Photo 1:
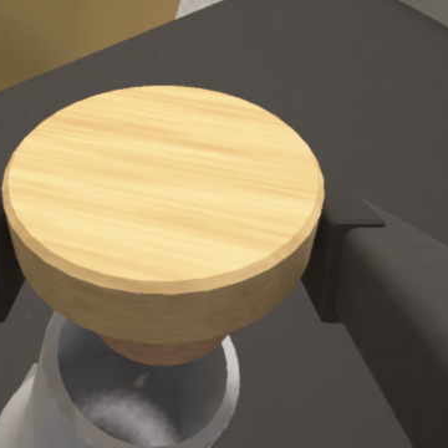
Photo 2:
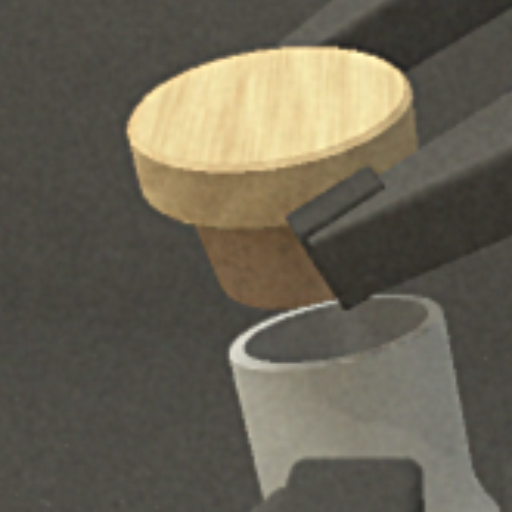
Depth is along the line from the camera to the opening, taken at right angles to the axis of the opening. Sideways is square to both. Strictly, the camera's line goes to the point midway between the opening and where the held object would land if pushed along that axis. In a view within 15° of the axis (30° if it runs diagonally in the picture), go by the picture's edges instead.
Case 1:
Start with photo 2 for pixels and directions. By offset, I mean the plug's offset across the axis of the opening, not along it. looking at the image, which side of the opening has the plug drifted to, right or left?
left
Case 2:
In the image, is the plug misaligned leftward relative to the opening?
Yes
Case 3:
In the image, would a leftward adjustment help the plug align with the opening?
No
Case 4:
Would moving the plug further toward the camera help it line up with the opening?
No
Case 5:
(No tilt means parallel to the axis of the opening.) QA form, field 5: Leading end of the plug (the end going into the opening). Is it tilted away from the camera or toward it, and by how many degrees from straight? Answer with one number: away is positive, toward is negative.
16°
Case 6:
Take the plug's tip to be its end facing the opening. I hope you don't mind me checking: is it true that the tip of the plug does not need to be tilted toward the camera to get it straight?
No
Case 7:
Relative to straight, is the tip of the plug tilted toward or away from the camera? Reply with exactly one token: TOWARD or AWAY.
AWAY
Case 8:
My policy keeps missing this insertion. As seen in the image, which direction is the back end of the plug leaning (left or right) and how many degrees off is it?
Right, 2 degrees
